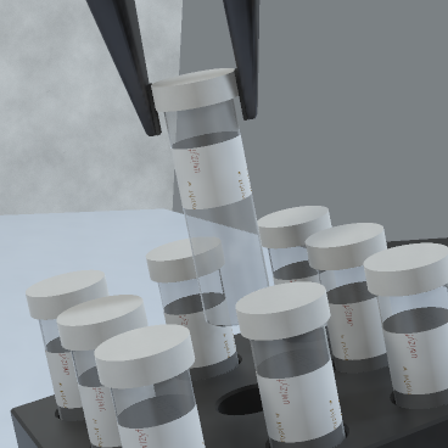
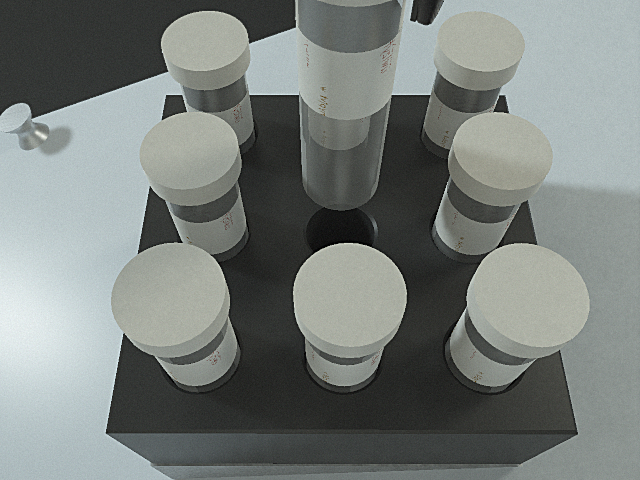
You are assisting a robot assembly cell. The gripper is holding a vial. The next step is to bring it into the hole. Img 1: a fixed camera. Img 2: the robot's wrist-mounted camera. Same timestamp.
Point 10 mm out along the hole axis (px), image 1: (247, 372)
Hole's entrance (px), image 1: (252, 398)
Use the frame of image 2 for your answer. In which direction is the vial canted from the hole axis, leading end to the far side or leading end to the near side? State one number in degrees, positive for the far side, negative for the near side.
0
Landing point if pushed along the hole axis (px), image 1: (256, 397)
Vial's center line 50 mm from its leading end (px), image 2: (346, 66)
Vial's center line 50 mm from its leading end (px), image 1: (213, 182)
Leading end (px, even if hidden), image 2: (340, 180)
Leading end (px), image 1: (239, 315)
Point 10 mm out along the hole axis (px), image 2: (341, 217)
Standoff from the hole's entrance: 32 mm
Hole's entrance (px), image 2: (340, 231)
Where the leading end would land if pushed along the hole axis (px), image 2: (337, 229)
